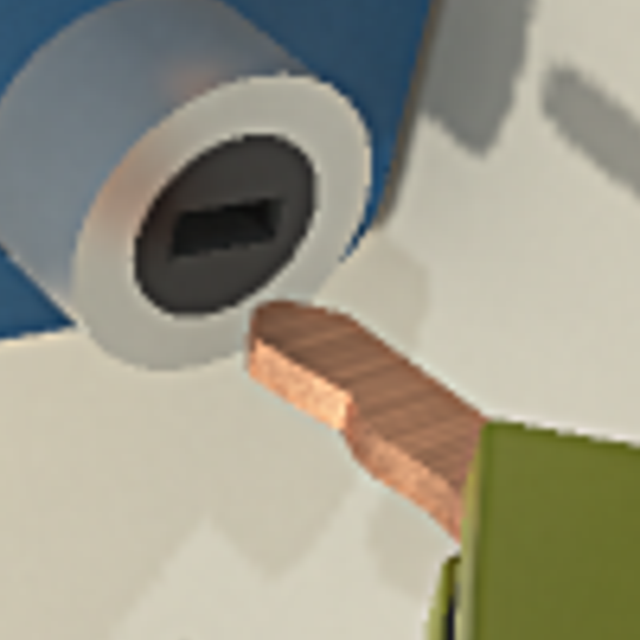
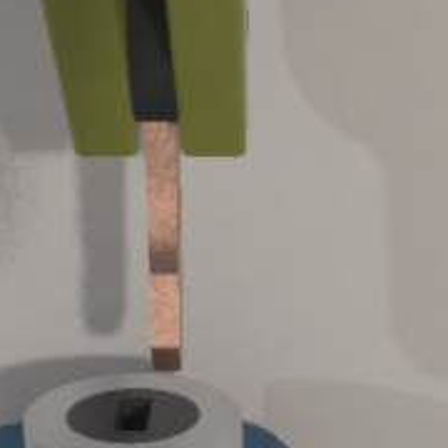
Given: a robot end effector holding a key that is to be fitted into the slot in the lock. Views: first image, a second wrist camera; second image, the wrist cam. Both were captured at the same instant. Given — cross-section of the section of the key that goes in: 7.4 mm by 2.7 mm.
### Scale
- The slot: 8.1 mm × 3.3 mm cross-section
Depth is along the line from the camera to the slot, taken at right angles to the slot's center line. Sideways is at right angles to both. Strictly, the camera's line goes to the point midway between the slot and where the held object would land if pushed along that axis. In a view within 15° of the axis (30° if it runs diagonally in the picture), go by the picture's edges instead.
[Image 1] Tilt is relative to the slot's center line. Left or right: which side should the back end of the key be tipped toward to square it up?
Left
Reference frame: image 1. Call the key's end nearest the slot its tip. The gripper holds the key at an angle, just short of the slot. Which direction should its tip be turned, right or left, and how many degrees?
Right, 3 degrees
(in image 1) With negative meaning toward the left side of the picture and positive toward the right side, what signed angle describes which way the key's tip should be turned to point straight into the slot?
+3°
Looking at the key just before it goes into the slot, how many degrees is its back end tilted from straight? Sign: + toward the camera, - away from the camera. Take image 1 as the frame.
-4°
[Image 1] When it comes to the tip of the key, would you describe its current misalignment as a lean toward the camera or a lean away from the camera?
Toward
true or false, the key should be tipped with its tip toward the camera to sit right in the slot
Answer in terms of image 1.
false
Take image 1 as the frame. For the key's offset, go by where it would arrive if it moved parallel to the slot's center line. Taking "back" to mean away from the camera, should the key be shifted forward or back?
forward
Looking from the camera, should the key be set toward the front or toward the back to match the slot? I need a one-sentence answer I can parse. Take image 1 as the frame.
It should be set toward the front.
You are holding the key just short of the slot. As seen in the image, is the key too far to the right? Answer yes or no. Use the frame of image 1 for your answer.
No
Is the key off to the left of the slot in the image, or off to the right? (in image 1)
It's off to the left.
